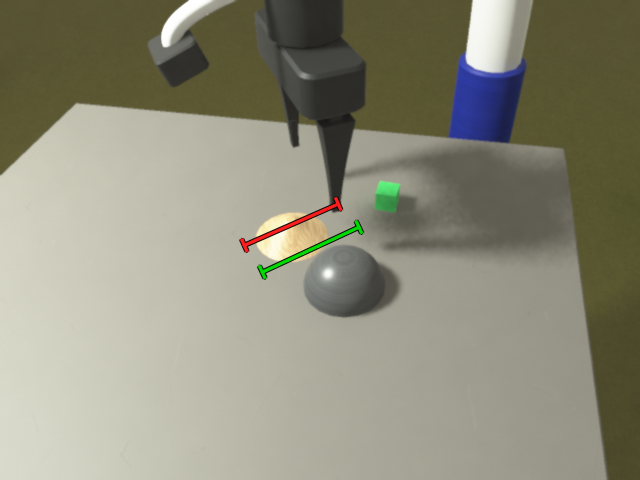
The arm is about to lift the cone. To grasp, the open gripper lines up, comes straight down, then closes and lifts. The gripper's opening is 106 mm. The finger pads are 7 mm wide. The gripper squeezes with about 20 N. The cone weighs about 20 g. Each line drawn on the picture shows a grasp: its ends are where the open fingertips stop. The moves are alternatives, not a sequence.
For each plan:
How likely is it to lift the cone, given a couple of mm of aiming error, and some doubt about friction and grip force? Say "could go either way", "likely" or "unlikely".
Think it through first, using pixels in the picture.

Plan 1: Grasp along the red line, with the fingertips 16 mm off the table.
Open fingertips: [244, 245] and [338, 204]
Way in: clear.
The fingers overlap it by 6 mm from their tips.
They meet a corner or a slope.
That's too steep for friction to hold.
Answer: unlikely

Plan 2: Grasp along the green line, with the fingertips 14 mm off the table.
Open fingertips: [262, 272] and [358, 227]
Way in: clear.
Between the pads: nothing. They close 21 mm to the side of it.
Answer: unlikely
